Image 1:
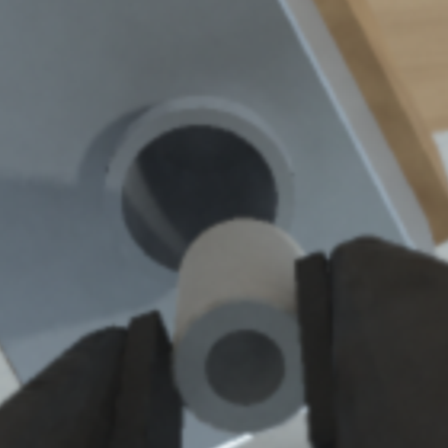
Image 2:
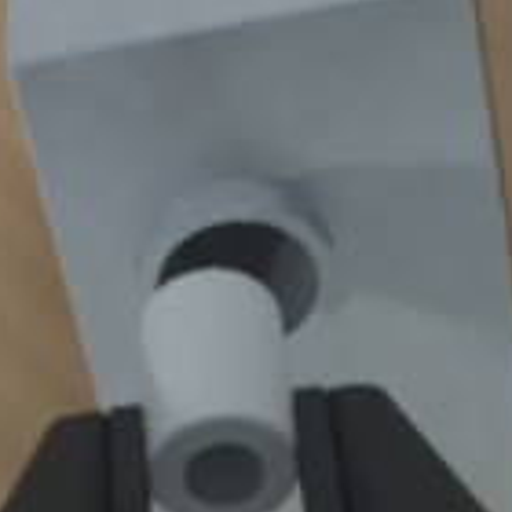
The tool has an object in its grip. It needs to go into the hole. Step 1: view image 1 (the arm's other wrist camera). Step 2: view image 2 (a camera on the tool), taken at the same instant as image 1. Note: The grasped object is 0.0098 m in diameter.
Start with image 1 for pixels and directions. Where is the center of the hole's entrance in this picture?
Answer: (199, 200)
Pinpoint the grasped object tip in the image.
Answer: (244, 282)
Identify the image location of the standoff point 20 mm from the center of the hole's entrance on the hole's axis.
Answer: (192, 296)
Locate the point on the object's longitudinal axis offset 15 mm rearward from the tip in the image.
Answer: (245, 367)
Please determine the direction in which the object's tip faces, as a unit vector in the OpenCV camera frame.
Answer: [0.00, -0.17, 0.99]
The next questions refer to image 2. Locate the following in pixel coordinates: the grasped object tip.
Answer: (211, 326)
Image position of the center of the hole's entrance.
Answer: (237, 287)
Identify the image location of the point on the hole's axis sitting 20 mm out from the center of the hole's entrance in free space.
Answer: (257, 472)
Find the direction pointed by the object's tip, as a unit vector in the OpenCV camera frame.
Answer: [-0.11, -0.47, 0.88]
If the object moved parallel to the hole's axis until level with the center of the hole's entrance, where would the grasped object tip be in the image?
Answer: (204, 245)
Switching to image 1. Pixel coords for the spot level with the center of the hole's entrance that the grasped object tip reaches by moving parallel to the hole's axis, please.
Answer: (244, 238)
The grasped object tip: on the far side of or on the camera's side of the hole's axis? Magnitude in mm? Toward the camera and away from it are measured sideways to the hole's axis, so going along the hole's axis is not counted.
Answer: far side, 3.0 mm
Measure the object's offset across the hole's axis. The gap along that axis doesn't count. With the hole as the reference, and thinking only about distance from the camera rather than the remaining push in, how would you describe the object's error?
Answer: Further from the camera than the target
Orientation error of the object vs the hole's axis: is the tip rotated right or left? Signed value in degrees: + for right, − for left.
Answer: 0
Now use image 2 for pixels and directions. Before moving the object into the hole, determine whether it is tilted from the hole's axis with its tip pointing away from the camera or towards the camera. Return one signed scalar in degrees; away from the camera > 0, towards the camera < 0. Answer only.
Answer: 0
